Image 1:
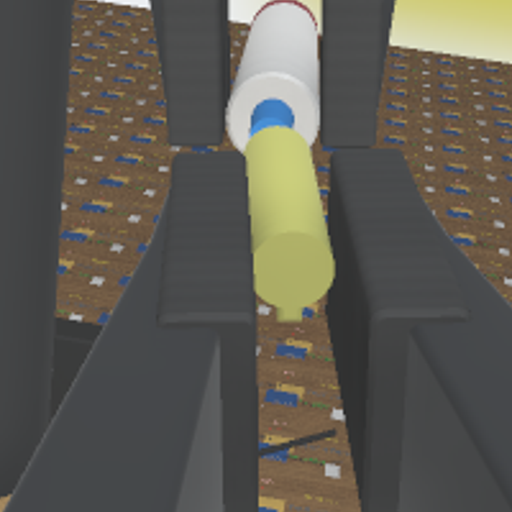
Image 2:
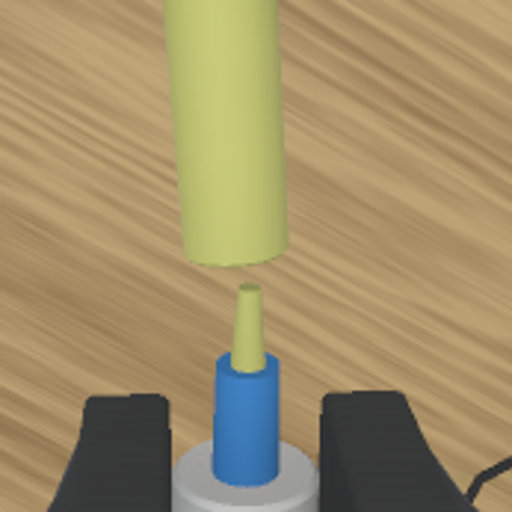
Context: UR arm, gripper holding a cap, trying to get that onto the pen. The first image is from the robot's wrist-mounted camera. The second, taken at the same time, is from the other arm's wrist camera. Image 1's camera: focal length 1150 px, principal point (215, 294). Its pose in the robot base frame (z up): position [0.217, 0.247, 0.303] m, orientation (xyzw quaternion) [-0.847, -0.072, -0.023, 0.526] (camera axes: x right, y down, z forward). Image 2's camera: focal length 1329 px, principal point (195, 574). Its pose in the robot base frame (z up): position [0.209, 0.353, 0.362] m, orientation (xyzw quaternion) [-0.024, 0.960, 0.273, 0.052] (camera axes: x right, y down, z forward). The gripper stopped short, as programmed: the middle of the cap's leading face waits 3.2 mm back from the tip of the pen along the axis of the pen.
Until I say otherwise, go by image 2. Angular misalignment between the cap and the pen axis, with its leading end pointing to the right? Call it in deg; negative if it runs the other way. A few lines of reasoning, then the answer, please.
Leading end at (236, 252)
10 mm back along its center line: (228, 129)
If it were straight, that would be at (238, 131)
The difference has a component of 9.9 px to the left
At about 12.62 px/mm, that's 9.9 / 12.62 = 0.8 mm
Its tail end leans asin(0.8 / 10) = 5° that way, so its leading end points to the right
=> 5

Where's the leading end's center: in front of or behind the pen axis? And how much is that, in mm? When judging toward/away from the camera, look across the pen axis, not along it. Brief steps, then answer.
Image 2: leading end at (236, 252), pen at (249, 287)
Image 1: leading end at (276, 157), pen at (268, 151)
Let g be the gap along the axis, d the offset away from image 2's camera, and s the offset to the right in image 2
s ≈ -1.2 mm
In image 2 it looks 2.9 mm out along the axis: 0.91 g + 0.4 d = 2.9
In image 1 it looks 0.6 mm out along the axis: 0.26 g + 0.96 d + 0.06 s = 0.6
Solving: g = 3.3 mm, d = -0.2 mm
=> In front, 0.2 mm

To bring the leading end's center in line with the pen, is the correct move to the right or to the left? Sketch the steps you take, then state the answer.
Leading end at (236, 252), pen at (249, 287)
Gap along the axis ≈ 3.2 mm
Pushed straight on, it lands at (235, 287)
Its miss has a component of 14.0 px to the left
Scale that way ≈ 11.79 px/mm
Offset = 14.0 / 11.79 = 1.2 mm
=> Right

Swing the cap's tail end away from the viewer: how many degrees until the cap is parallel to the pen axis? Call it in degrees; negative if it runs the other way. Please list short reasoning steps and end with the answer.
If it were straight, the cap would be seen about 68° from end-on
It's seen about 73° from end-on
Its tail end leans 73 - 68 = 5° away from the viewer, so its leading end points toward the viewer
=> -5
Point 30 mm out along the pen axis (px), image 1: (258, 223)
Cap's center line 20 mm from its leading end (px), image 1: (284, 218)
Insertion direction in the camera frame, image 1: [0.08, -0.37, 0.93]
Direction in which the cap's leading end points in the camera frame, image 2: [0.08, 0.85, 0.51]
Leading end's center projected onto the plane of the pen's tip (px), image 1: (277, 151)

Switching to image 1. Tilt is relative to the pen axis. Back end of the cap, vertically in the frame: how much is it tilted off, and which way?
5°, down

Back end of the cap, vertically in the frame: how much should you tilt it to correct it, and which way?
5°, up

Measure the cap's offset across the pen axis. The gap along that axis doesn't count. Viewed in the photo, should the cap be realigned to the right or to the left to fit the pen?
Left
